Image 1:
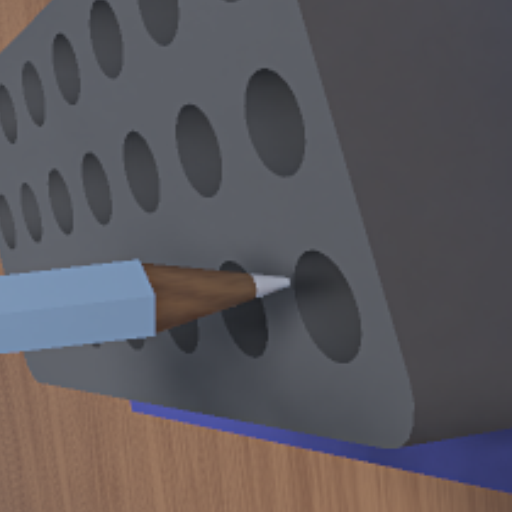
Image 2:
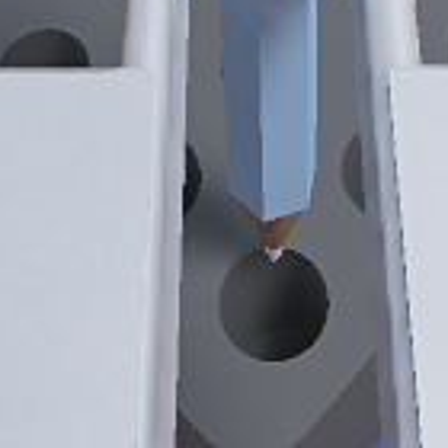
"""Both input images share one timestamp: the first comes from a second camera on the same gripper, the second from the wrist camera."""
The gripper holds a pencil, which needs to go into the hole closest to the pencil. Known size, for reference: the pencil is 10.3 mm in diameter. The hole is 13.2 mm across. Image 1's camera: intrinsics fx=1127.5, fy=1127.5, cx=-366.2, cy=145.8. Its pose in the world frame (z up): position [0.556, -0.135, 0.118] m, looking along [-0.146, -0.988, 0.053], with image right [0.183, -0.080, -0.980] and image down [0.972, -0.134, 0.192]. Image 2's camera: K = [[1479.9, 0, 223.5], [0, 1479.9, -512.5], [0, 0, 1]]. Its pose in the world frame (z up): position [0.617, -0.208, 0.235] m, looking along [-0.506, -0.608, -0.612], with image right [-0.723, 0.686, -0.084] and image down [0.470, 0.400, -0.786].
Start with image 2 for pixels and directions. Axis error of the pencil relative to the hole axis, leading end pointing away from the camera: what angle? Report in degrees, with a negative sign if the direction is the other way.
-2

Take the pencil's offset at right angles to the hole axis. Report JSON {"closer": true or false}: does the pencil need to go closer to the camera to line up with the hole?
{"closer": true}

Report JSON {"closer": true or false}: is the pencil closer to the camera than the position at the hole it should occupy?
{"closer": false}

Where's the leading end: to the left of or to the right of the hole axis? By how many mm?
0.8 mm right

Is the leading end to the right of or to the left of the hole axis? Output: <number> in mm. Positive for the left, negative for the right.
-0.8
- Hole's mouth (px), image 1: [326, 306]
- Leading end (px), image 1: [287, 281]
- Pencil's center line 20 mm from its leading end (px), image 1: [115, 301]
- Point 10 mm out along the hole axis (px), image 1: [238, 322]
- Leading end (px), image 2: [274, 255]
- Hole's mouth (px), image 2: [273, 302]
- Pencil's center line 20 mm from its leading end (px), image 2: [272, 165]
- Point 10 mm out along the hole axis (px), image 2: [268, 263]
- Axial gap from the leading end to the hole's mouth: 2.0 mm
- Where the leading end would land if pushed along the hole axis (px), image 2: [275, 263]
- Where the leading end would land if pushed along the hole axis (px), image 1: [304, 278]

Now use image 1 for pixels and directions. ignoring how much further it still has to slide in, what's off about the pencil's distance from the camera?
it's too far
